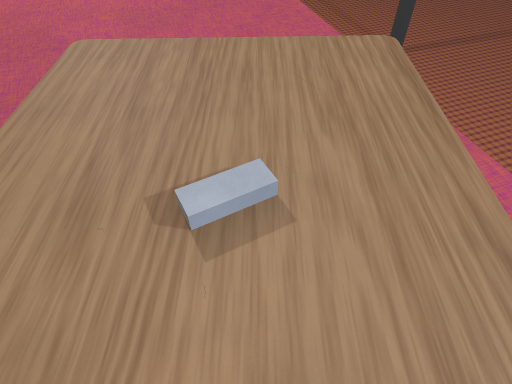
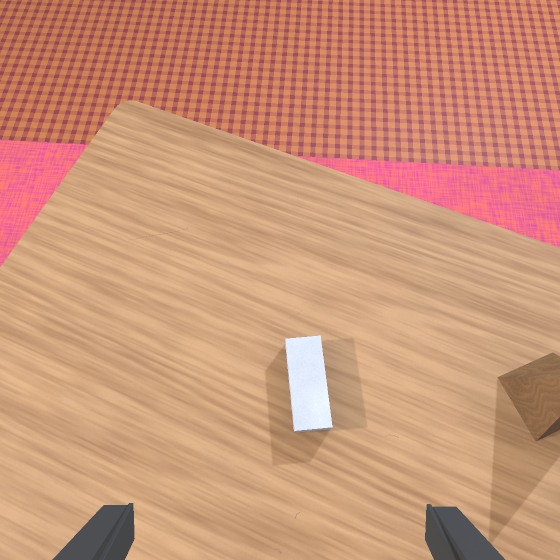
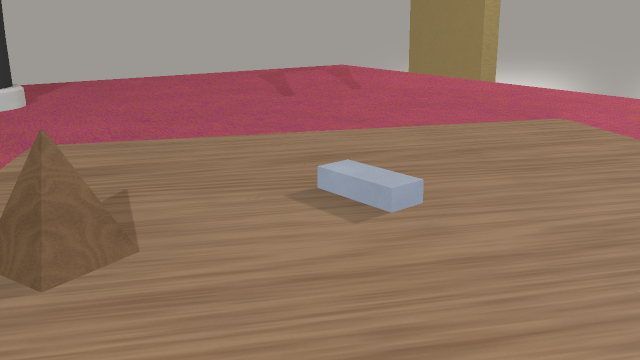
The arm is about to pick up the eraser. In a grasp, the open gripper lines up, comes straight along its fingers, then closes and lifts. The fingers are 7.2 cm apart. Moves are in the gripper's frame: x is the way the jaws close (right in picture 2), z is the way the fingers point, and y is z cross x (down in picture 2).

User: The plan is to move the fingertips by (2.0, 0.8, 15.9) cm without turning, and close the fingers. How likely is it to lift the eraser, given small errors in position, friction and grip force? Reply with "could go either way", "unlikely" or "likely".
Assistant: likely
